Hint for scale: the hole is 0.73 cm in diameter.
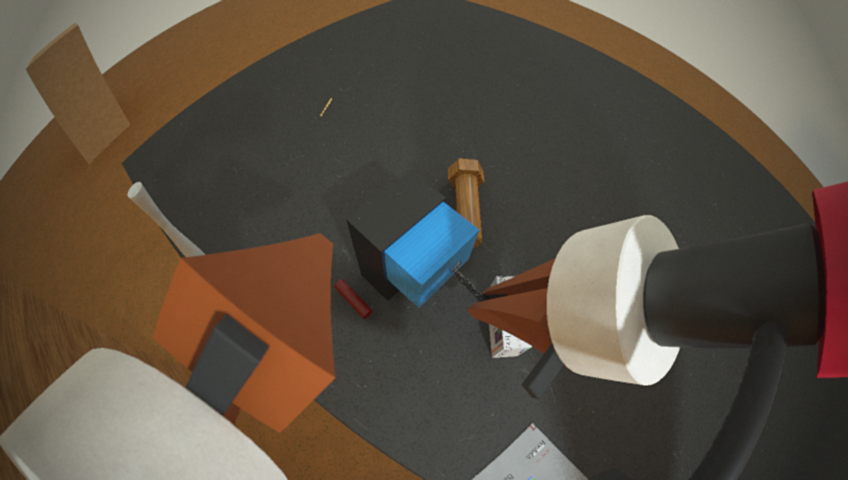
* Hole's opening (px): (457, 267)
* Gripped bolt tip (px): (455, 271)
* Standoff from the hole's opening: 0.0013 m
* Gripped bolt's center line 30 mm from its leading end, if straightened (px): (482, 295)
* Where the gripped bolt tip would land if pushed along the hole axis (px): (453, 270)
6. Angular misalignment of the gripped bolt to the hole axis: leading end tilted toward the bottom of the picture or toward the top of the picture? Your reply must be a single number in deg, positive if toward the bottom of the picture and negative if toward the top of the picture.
-5
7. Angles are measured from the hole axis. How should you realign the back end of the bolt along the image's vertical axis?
Tilt it up
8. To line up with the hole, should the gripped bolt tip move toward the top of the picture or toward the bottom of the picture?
Up
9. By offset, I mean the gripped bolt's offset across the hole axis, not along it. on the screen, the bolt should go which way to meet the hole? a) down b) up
b
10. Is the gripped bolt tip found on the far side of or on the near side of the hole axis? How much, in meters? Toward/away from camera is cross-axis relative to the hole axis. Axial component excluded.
Hard to tell from this view: probably between 0.0120 m to the near side and 0.0070 m to the far side. A closer look or another angle would help.
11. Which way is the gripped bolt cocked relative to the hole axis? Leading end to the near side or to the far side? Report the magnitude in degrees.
Unclear from this view: somewhere between 3 degrees to the near side and 29 degrees to the far side. A closer look or another angle would help.
